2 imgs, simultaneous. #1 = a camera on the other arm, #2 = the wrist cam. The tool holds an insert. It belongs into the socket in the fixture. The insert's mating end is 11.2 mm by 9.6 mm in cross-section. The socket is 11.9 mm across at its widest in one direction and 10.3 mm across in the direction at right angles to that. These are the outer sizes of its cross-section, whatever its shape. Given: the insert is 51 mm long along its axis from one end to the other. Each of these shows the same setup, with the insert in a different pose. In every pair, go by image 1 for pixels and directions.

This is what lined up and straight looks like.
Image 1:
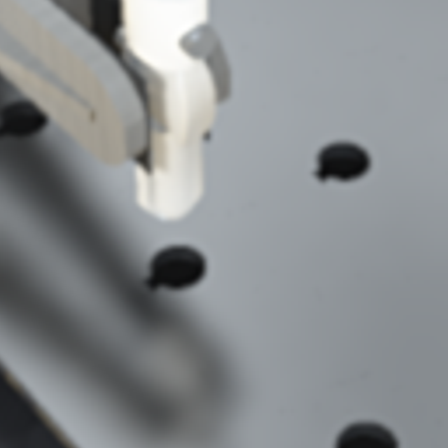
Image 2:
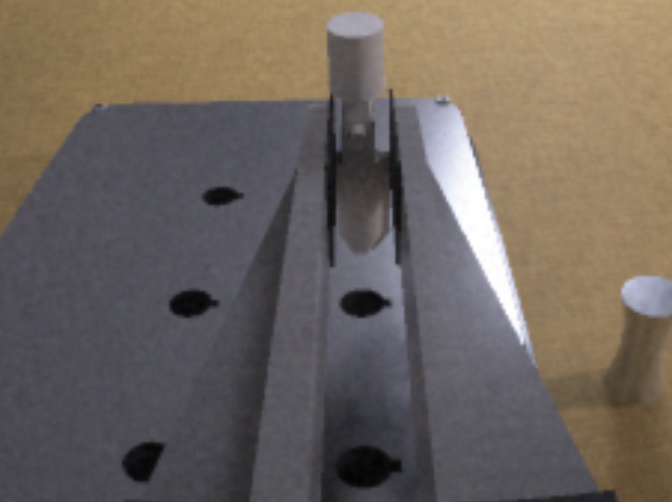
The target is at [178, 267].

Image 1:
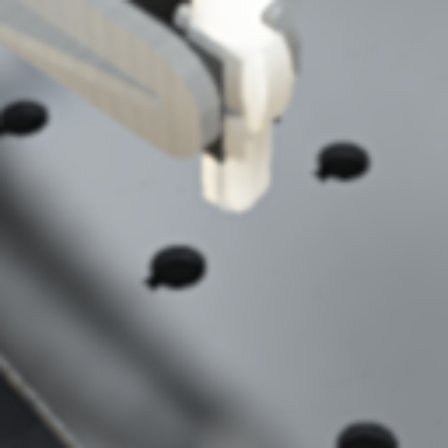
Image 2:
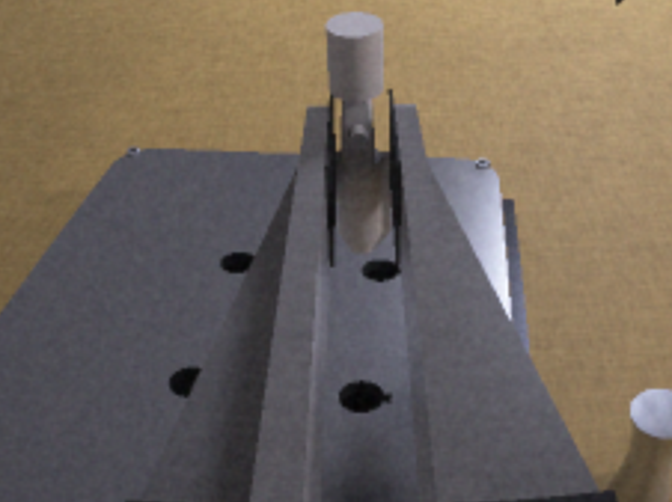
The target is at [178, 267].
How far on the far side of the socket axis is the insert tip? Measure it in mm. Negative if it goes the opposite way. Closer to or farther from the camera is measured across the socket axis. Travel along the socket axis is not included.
-11.7
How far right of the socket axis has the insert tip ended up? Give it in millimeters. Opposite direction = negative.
10.4
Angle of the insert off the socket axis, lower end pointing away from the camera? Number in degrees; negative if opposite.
0
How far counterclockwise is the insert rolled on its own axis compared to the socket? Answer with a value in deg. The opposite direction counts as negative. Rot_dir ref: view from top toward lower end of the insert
7
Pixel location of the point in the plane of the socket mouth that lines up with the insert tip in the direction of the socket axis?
[239, 318]
